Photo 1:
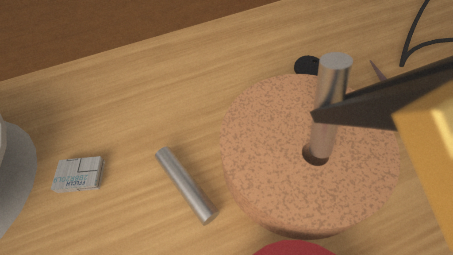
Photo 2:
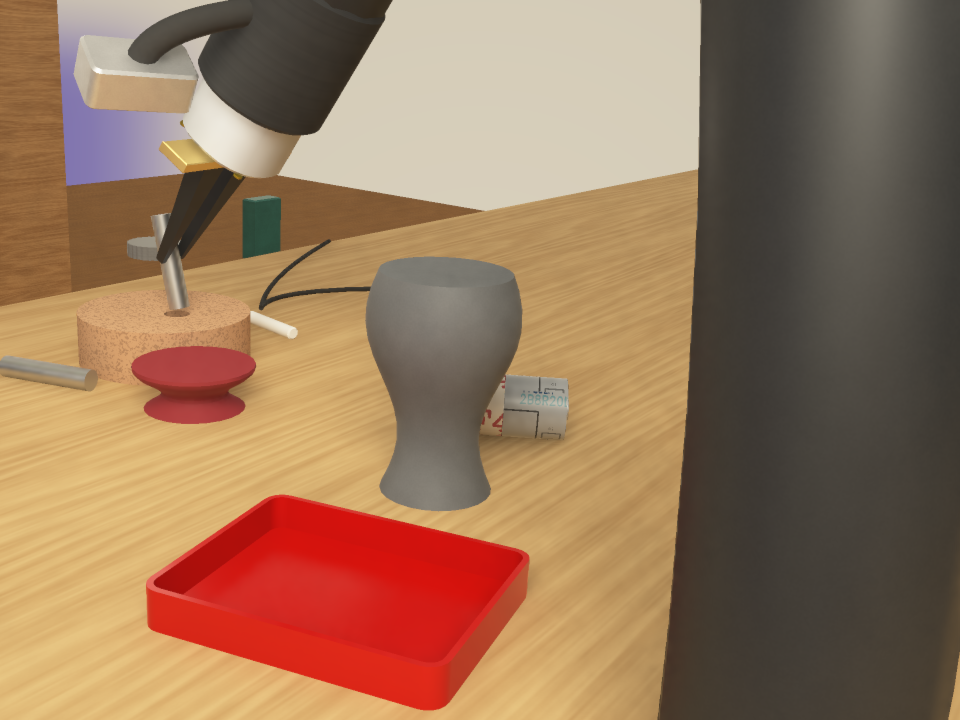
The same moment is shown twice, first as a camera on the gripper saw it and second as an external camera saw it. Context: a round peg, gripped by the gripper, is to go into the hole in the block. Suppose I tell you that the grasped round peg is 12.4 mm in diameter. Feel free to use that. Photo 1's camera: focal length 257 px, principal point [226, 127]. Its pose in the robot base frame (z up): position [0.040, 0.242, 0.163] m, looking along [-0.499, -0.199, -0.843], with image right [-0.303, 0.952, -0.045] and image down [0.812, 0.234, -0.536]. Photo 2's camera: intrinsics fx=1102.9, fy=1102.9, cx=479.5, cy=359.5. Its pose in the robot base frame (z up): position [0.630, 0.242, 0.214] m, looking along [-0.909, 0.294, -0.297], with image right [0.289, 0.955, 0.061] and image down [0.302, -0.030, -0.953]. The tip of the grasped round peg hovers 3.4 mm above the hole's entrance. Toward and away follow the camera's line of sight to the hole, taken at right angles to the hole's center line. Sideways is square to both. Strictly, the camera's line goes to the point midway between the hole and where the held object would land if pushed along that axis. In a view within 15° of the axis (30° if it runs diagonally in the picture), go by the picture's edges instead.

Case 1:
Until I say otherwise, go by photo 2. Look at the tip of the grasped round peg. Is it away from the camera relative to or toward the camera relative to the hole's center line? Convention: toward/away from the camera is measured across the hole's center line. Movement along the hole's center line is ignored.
away
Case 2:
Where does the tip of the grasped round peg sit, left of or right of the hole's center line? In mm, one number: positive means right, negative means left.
+2
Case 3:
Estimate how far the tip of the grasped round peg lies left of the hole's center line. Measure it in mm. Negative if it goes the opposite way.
-2
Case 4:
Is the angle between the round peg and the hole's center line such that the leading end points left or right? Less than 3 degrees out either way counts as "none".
right
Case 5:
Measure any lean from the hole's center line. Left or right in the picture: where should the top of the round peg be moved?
Right
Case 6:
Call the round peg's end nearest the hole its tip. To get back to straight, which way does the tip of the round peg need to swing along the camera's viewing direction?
Away from the camera
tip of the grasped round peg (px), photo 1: [320, 149]
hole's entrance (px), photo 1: [315, 153]
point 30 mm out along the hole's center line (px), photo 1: [331, 124]
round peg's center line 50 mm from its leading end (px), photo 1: [333, 73]
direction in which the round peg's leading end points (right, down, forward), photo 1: [0.15, 0.68, 0.71]
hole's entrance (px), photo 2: [176, 313]
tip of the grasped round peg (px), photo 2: [179, 307]
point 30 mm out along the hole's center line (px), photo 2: [175, 265]
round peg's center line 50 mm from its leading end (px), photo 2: [163, 225]
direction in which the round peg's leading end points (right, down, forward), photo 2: [0.14, 0.97, 0.20]
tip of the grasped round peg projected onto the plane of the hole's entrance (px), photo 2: [179, 313]
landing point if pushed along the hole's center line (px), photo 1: [318, 152]
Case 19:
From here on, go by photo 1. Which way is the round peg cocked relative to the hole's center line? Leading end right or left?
right
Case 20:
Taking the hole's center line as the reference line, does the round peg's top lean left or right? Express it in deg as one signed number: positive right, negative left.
-11
